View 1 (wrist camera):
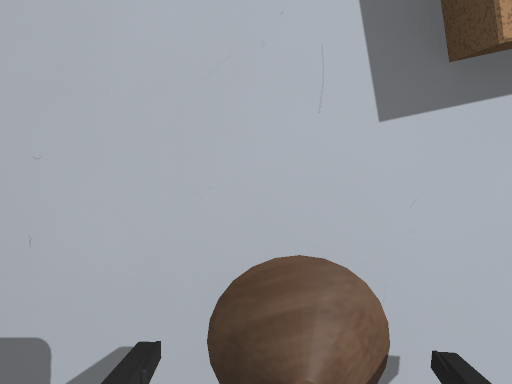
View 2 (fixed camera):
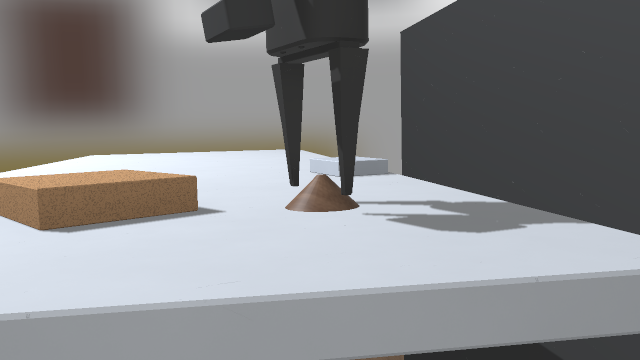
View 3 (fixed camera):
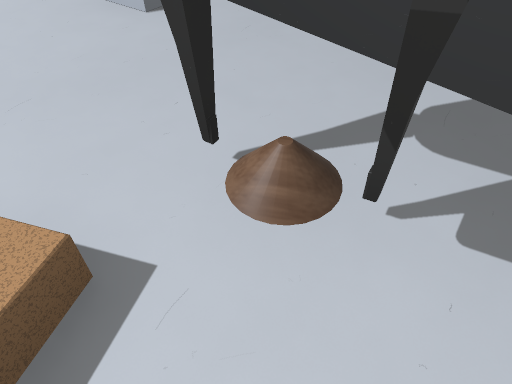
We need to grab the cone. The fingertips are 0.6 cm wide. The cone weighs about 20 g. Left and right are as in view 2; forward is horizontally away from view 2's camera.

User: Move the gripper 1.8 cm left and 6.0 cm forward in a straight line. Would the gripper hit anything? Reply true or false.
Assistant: true
